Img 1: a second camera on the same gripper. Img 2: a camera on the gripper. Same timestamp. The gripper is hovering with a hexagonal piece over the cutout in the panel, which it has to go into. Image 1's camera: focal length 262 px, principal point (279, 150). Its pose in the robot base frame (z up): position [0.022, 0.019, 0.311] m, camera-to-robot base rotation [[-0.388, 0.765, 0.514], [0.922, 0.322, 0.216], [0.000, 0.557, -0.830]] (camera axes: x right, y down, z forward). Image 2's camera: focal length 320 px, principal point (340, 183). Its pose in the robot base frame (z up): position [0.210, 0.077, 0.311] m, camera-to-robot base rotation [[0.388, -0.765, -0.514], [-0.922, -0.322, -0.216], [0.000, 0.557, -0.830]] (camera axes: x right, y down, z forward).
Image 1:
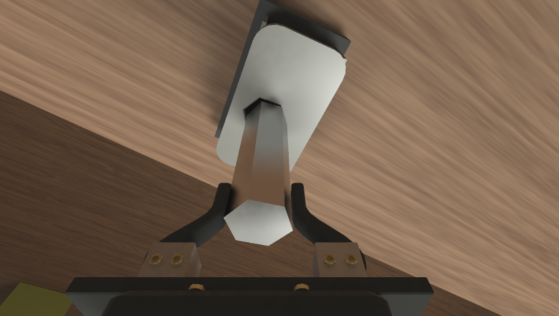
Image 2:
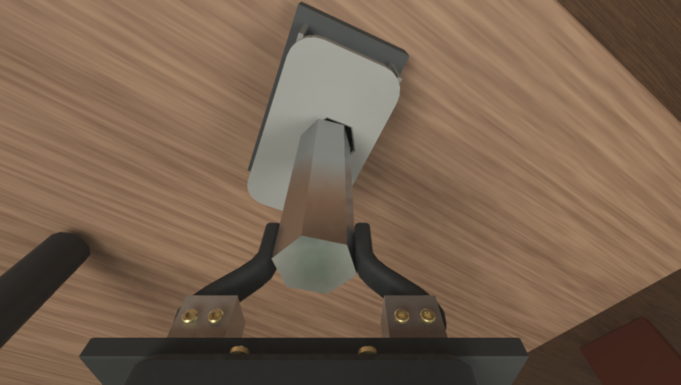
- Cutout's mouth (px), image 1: (263, 117)
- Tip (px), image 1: (267, 120)
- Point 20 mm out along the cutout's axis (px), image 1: (262, 129)
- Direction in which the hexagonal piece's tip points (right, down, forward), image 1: [0.00, -0.56, 0.83]
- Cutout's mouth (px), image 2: (330, 142)
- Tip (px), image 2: (325, 141)
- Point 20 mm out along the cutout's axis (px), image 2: (330, 156)
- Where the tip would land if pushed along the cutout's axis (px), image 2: (325, 140)
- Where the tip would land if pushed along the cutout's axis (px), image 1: (267, 119)
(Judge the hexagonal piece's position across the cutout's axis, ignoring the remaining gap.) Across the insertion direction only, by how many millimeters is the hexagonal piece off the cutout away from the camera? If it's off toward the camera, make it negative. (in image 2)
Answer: -1.2 mm
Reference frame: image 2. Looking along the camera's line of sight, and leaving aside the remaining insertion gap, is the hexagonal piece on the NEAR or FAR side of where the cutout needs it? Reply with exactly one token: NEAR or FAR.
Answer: NEAR
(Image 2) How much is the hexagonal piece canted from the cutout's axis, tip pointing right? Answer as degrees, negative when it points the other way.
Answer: 0.0
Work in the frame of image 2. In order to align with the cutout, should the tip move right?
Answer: Yes
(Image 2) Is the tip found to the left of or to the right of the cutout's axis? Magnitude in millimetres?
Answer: 3.5 mm left
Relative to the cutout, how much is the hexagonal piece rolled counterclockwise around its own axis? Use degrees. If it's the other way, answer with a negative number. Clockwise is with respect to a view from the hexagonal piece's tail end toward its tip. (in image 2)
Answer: +7.1
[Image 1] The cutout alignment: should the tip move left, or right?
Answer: Left
